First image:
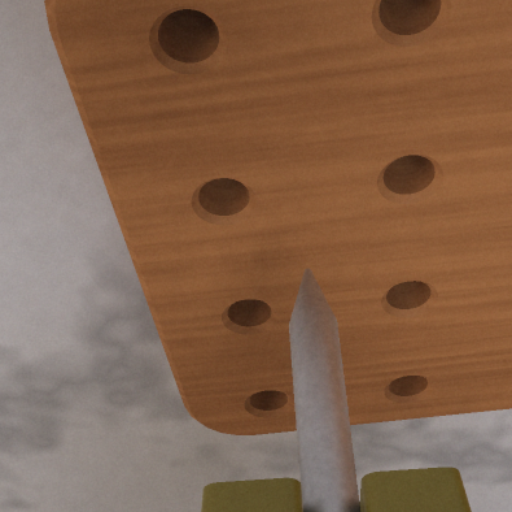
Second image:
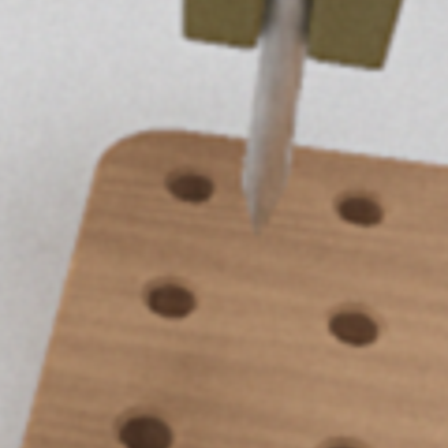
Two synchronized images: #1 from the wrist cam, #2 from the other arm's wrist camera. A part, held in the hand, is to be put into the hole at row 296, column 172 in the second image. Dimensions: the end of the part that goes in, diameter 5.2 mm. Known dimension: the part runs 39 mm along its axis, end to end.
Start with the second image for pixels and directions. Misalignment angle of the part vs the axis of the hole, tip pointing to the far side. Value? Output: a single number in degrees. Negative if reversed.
0

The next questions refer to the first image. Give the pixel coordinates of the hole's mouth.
(224, 202)

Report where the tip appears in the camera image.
(307, 270)

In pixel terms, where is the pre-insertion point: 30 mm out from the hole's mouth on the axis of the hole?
(226, 410)

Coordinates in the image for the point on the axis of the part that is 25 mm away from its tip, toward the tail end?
(327, 470)

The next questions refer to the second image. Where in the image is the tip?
(257, 233)

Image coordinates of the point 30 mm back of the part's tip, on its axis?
(286, 25)

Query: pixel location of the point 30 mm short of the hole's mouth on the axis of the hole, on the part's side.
(191, 105)

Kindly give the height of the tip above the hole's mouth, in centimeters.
1.25 cm

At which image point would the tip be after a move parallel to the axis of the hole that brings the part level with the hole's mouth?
(246, 309)

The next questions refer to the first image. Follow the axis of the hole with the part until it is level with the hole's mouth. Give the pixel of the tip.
(300, 194)

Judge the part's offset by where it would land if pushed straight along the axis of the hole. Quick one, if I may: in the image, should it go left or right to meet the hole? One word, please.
left

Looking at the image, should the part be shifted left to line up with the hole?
Yes

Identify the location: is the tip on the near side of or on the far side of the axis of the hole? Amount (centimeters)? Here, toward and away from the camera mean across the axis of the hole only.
Near side, 0.05 cm
